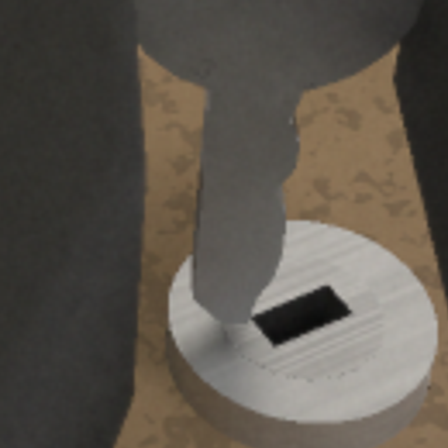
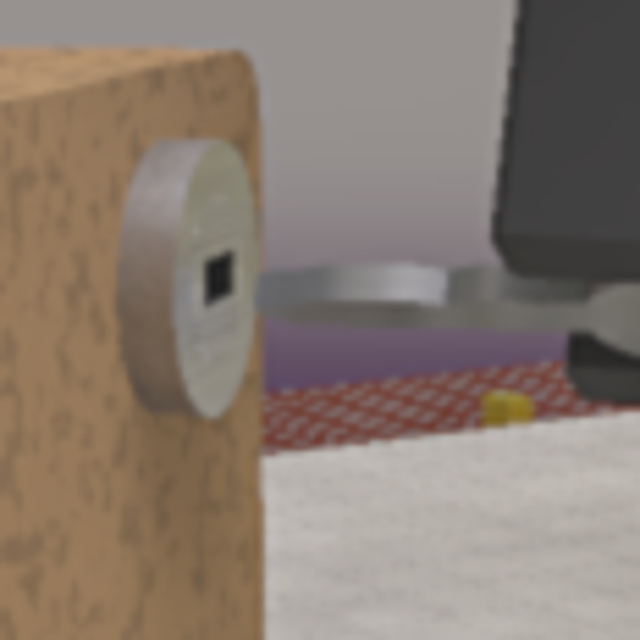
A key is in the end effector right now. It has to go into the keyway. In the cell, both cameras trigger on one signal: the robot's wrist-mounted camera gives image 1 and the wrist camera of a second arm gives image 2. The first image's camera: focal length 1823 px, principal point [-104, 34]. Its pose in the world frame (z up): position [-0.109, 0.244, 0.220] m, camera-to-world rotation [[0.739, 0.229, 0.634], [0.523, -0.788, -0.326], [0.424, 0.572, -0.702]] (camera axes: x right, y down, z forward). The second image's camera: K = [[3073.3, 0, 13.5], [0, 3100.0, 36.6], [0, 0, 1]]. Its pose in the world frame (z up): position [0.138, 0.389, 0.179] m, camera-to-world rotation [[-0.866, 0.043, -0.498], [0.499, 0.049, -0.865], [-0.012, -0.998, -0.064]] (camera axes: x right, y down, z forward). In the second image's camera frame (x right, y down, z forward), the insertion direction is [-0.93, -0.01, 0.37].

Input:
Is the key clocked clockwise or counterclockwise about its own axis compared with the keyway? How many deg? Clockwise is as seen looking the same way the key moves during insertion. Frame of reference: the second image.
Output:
28 degrees clockwise
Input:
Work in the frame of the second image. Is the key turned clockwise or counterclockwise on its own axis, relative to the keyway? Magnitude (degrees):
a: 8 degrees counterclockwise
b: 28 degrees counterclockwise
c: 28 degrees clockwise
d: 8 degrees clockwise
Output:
c
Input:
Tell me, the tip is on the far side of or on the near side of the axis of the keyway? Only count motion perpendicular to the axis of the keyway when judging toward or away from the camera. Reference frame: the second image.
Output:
Far side
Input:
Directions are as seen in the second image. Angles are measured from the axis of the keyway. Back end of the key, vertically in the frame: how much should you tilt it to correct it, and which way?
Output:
2°, down
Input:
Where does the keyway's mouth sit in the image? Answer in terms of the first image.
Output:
[301, 315]
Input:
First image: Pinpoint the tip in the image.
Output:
[233, 310]
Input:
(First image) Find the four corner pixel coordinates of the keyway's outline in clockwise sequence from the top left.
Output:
[249, 317], [327, 284], [354, 314], [274, 348]
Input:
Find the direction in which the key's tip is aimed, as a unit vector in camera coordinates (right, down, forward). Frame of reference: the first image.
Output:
[0.05, 0.74, 0.67]
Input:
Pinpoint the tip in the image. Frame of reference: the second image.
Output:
[258, 293]
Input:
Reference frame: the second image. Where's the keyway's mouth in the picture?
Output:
[217, 278]
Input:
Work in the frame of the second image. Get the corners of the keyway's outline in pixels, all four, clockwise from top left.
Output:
[202, 261], [232, 249], [232, 294], [202, 308]
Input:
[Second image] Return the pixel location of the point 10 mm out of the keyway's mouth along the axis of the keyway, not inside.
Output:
[345, 283]
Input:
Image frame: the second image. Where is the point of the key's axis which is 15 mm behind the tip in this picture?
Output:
[450, 296]
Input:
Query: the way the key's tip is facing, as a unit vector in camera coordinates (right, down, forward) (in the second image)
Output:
[-0.93, 0.02, 0.35]
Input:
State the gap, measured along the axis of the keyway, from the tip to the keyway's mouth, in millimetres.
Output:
1.6
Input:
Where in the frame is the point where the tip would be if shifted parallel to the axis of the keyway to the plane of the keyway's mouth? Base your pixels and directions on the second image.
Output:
[239, 292]
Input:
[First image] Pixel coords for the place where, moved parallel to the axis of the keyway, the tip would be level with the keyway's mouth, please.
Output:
[231, 323]
